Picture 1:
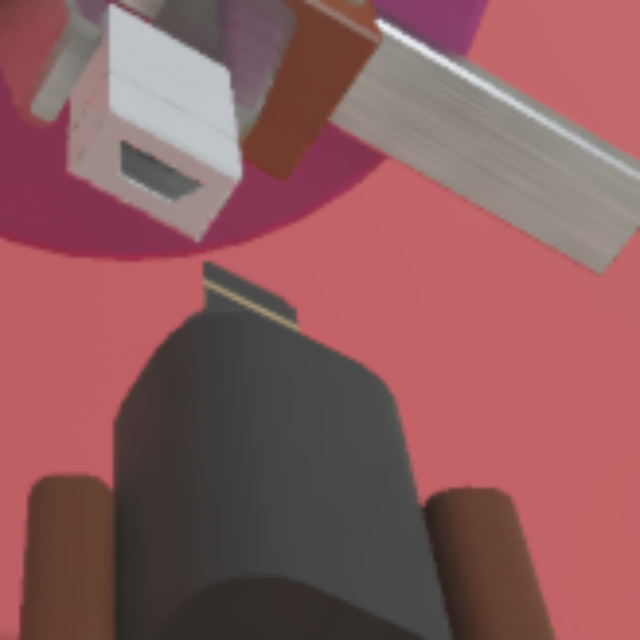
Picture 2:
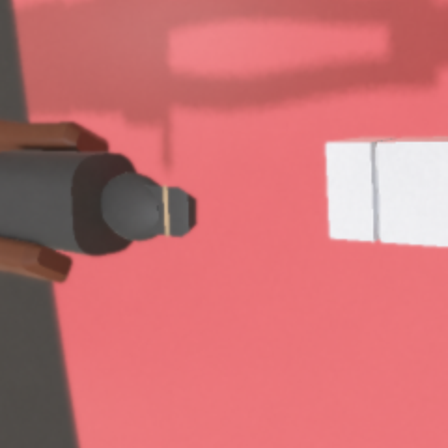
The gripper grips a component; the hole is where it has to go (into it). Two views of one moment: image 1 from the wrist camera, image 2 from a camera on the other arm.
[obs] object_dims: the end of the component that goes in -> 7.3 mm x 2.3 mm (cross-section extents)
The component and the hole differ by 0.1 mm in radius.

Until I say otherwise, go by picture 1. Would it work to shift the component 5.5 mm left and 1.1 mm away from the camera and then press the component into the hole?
Yes. It's already straight, so go ahead.
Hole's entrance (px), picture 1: [154, 175]
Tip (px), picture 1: [239, 289]
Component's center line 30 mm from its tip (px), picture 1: [268, 537]
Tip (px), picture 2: [192, 212]
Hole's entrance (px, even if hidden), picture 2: [340, 186]
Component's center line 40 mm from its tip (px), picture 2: [28, 196]
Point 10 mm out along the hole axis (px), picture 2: [279, 184]
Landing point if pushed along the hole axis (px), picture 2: [323, 222]
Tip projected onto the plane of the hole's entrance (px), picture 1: [224, 156]
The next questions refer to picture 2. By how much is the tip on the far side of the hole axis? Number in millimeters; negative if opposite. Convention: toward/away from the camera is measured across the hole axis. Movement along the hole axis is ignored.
-3.3
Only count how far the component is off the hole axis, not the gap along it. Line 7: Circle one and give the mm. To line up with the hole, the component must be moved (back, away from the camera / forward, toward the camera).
Back, away from the camera, 3.3 mm
